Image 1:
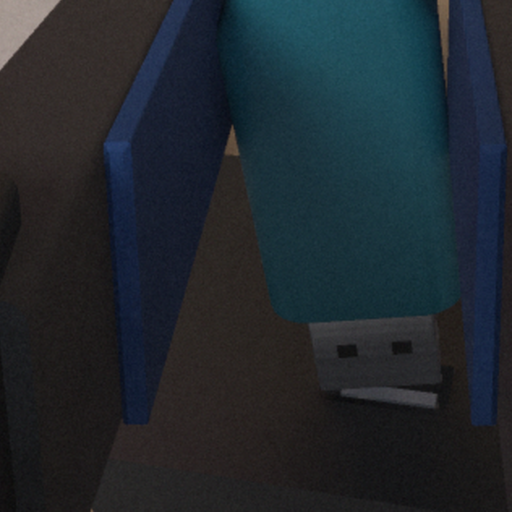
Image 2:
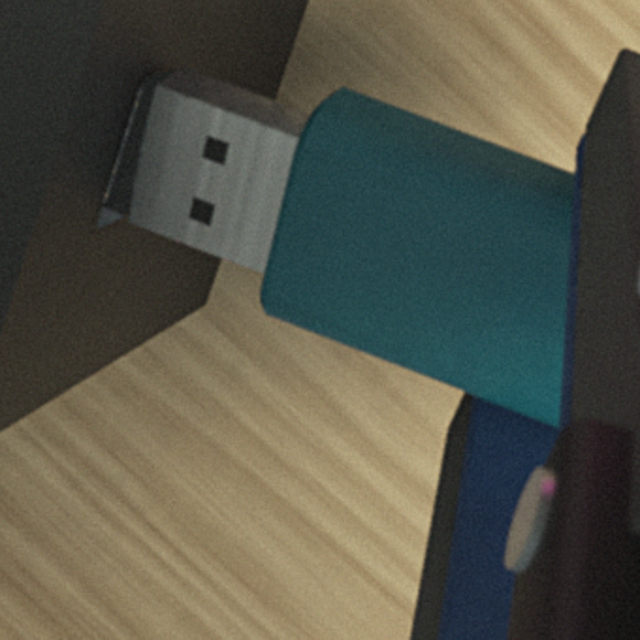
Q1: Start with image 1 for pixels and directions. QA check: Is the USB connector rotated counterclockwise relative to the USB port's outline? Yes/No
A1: Yes
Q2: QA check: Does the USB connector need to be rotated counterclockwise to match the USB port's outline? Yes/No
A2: No
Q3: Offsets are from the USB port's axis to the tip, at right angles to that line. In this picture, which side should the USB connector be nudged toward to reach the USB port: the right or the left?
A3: It should be nudged toward the right.
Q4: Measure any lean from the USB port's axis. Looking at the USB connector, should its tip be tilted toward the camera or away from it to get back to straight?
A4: away
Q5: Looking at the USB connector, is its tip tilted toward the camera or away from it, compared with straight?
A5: toward
